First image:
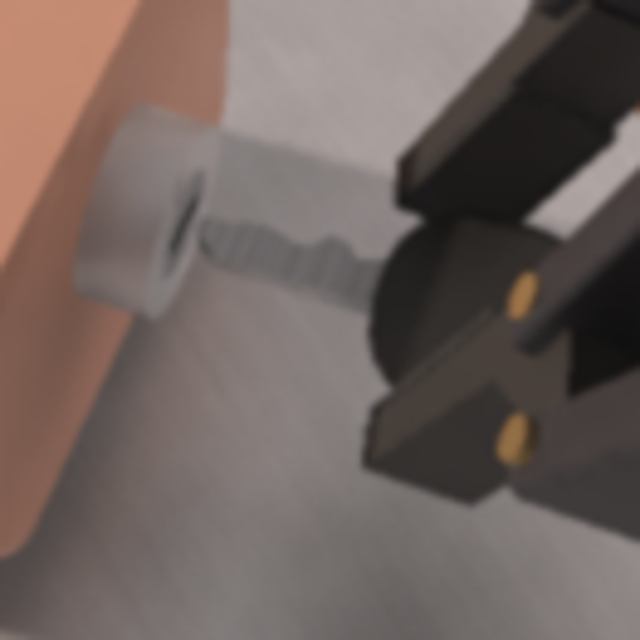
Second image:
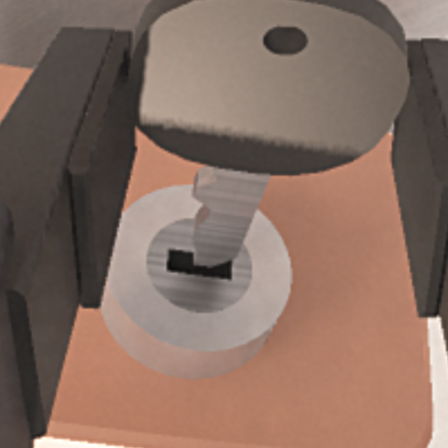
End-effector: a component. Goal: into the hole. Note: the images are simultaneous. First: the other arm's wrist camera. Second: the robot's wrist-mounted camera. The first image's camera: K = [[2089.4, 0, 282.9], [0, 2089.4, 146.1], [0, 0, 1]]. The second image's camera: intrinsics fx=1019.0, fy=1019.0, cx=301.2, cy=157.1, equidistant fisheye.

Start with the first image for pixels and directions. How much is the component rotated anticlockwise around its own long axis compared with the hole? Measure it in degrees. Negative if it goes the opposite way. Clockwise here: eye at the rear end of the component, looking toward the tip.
0
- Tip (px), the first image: [200, 228]
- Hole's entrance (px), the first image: [183, 222]
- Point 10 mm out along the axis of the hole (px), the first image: [265, 249]
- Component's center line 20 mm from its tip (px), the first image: [365, 280]
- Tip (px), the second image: [202, 256]
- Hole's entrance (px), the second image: [199, 264]
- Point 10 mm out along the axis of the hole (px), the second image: [214, 223]
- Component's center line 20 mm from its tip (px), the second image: [235, 165]
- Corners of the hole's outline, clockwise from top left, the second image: [168, 248], [232, 257], [231, 280], [166, 271]
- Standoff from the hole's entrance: 2.0 mm
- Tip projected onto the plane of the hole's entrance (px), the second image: [199, 264]
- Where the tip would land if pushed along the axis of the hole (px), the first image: [183, 222]
